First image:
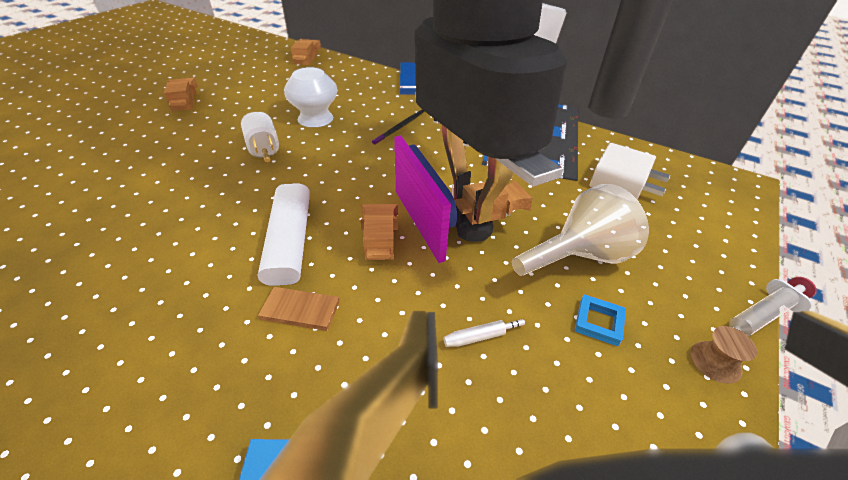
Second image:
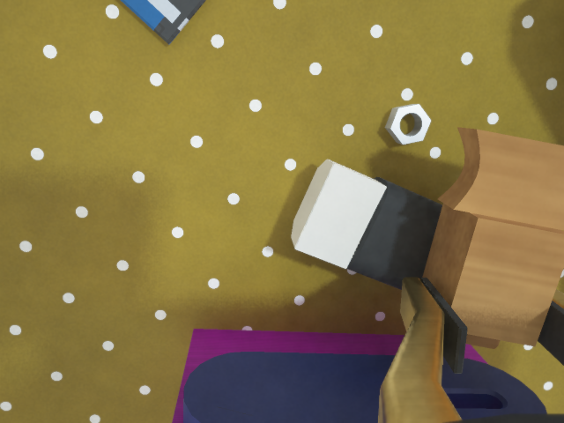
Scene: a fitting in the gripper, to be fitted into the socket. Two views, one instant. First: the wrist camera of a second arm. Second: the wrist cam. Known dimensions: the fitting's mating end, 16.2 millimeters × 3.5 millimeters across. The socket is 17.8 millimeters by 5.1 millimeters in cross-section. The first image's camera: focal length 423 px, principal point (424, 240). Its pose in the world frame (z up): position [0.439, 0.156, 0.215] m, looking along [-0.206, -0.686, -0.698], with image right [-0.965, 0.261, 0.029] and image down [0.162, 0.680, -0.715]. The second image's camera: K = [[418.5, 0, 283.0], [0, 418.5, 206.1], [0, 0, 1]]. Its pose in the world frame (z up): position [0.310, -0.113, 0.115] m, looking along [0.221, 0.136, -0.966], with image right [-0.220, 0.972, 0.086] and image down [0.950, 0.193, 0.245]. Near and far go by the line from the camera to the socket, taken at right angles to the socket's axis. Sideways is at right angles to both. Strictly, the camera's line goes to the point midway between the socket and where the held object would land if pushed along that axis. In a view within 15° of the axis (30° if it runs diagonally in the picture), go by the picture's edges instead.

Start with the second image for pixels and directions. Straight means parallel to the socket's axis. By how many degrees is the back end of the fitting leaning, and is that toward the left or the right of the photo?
5°, toward the right.
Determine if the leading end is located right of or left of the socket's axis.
Left
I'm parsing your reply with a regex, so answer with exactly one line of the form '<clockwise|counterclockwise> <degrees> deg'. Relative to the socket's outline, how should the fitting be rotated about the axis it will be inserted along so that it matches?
counterclockwise 7 deg
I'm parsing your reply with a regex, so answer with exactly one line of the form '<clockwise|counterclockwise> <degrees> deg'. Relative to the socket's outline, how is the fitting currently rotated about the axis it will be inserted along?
clockwise 7 deg
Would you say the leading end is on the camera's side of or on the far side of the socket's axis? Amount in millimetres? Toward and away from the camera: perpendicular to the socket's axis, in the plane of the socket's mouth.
Far side, 7.2 mm
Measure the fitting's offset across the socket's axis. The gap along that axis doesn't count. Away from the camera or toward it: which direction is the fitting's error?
Away from the camera.
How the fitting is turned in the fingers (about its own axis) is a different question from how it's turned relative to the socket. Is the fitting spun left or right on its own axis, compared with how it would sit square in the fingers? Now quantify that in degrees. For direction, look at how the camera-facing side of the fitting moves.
Left, 2 degrees
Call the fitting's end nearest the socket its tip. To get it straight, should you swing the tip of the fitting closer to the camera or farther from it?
farther
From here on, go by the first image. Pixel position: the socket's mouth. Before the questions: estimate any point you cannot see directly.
(444, 199)
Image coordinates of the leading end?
(458, 206)
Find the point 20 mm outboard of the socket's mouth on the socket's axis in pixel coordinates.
(471, 193)
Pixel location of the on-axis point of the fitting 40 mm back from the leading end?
(511, 196)
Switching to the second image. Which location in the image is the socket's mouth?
(465, 398)
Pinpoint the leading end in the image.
(463, 340)
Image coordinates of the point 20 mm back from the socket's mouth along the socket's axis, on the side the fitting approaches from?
(482, 318)
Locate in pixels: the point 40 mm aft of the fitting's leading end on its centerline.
(515, 177)
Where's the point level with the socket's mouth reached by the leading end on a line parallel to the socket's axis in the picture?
(455, 376)
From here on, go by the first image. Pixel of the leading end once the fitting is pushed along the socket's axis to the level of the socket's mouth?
(445, 210)
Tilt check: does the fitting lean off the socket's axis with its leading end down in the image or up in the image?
Up
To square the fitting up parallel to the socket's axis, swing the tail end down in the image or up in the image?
Up
